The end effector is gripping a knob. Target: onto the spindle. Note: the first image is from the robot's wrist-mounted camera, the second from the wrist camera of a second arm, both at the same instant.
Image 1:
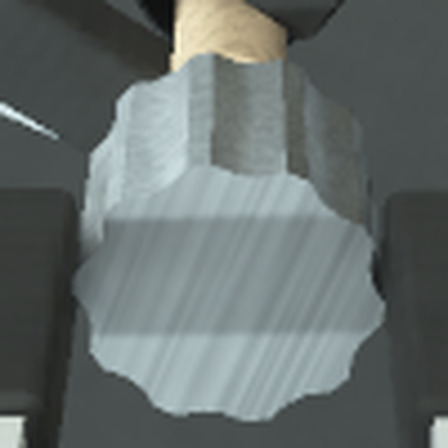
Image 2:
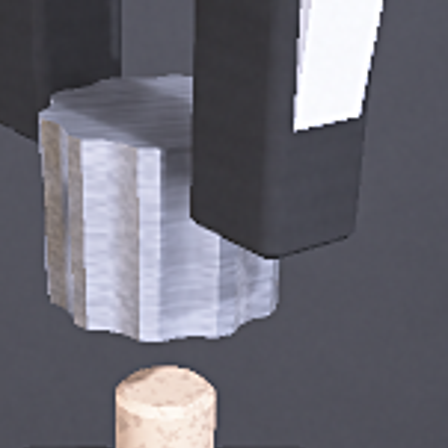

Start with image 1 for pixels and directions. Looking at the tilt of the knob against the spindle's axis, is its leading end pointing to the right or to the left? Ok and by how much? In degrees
0°

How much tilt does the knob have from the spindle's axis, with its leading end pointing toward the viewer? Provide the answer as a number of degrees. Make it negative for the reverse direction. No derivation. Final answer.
0
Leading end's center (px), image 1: [230, 176]
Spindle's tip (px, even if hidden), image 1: [229, 114]
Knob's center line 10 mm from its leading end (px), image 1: [229, 261]
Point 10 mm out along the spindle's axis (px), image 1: [228, 189]
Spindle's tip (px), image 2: [165, 386]
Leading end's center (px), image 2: [164, 289]
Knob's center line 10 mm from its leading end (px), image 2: [165, 163]
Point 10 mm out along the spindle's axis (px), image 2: [166, 272]
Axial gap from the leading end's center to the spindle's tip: 9 mm
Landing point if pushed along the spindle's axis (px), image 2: [163, 386]
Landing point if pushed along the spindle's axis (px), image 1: [231, 113]

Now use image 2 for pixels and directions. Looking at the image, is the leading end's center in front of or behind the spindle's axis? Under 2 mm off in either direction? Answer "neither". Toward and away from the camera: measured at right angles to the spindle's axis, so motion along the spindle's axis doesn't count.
neither
